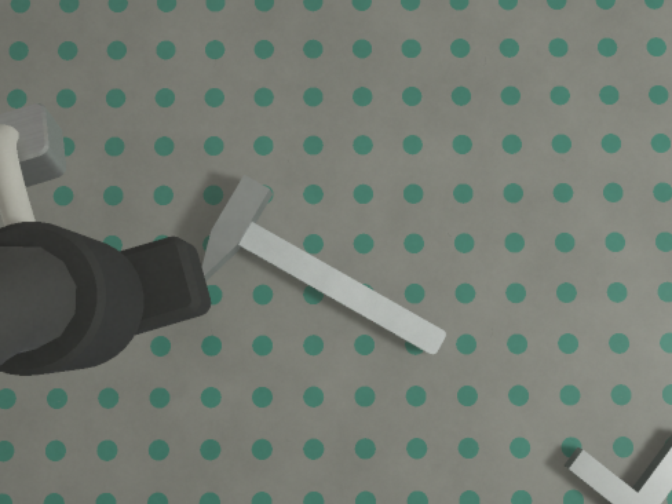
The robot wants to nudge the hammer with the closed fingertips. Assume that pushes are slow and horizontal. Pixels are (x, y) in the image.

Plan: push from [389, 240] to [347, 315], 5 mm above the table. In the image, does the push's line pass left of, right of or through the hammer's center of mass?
Right of it

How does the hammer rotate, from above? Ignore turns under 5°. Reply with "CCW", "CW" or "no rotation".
CW
